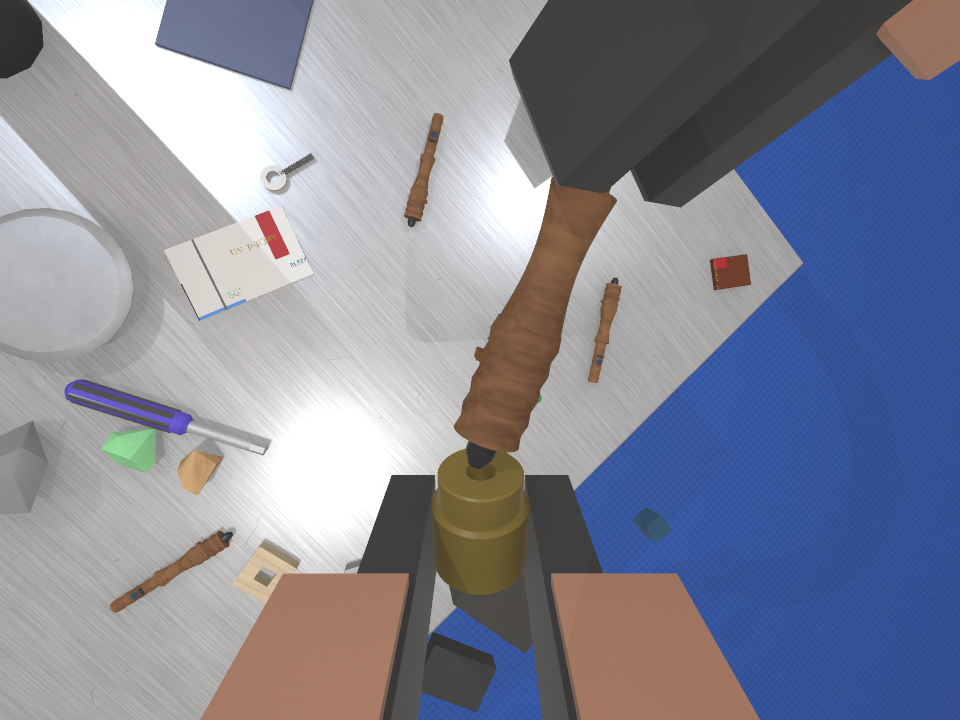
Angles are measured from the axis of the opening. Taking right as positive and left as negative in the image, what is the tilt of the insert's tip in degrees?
-19°
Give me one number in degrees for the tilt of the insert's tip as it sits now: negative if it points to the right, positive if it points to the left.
+19°
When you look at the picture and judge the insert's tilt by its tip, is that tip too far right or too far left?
The tip is too far left.
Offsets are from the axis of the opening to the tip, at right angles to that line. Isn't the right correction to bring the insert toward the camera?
No
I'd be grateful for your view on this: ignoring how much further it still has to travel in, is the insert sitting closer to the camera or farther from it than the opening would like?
closer
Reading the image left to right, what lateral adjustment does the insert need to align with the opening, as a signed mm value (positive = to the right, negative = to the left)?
+1 mm
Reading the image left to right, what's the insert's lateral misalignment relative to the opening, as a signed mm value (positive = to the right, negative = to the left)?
-1 mm
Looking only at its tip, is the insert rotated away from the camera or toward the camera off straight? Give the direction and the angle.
Toward the camera, 10°
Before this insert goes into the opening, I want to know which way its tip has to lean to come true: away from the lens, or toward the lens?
Away from the lens
